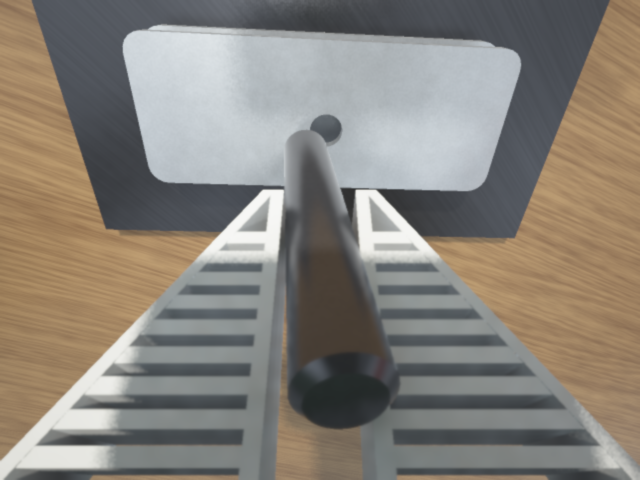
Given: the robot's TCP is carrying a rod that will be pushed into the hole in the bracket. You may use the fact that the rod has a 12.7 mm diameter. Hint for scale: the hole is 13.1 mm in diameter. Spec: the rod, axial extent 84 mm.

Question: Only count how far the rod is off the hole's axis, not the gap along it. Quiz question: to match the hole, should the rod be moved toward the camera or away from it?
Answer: Away from it
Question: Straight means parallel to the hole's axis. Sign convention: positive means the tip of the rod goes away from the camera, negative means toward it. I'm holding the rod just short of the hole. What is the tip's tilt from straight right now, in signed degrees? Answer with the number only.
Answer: 2
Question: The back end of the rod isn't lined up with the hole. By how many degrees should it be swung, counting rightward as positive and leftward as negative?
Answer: -3°
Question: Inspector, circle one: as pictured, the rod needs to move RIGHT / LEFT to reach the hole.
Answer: Right
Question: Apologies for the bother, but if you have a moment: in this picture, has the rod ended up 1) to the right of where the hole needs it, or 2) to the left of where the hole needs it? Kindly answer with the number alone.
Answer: 2
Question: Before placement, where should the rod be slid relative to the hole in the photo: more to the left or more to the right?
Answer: It should be slid more to the right.
